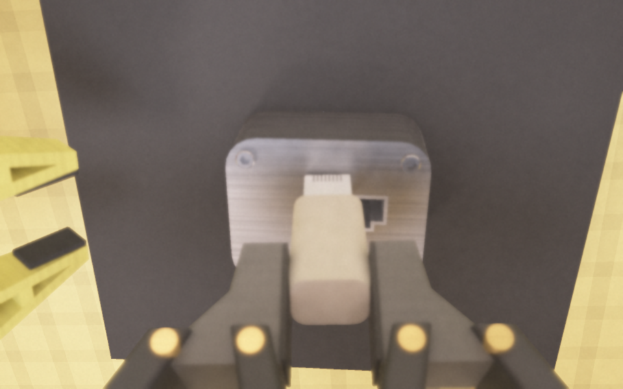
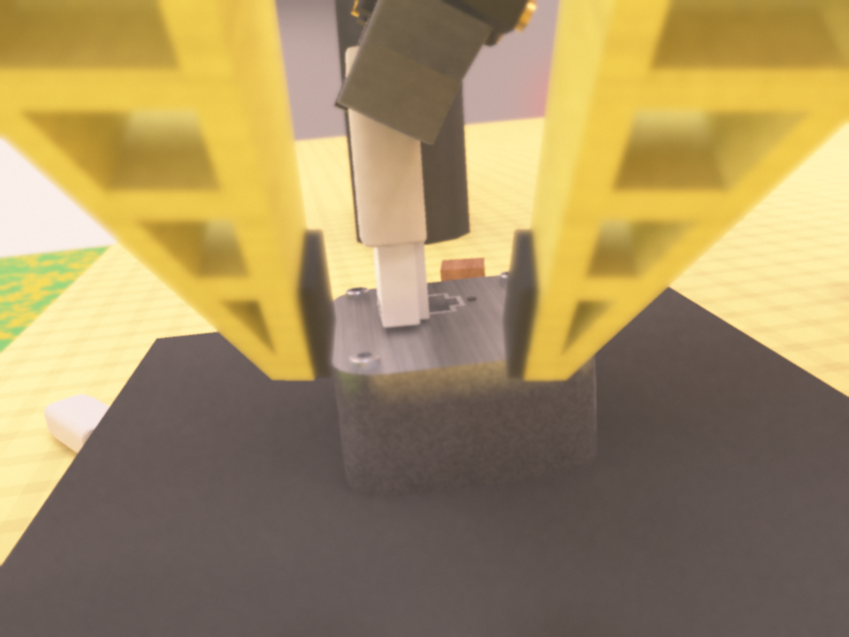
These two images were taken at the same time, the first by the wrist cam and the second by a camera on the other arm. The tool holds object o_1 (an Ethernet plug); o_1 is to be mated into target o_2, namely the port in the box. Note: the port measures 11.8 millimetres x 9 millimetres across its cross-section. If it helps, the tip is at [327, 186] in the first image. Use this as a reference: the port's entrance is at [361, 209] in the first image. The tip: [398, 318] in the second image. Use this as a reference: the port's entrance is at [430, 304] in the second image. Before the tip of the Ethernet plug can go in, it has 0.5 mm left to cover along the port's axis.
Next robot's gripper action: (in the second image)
Swing the Ethernet plug's back end 3° nearer to the camera, pivoting on its tip. Move the Ethernet plug 6.4 mm to the right and 9.7 mm further from the camera. Then slide it straight in.
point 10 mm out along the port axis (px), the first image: [361, 228]
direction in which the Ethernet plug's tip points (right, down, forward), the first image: [0.01, -0.47, 0.88]
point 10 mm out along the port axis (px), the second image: [426, 255]
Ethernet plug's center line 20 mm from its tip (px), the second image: [390, 212]
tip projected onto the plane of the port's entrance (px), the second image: [399, 321]
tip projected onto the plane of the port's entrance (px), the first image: [327, 185]
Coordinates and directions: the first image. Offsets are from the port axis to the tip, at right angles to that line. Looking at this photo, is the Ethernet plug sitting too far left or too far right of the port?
It's sitting too far left.
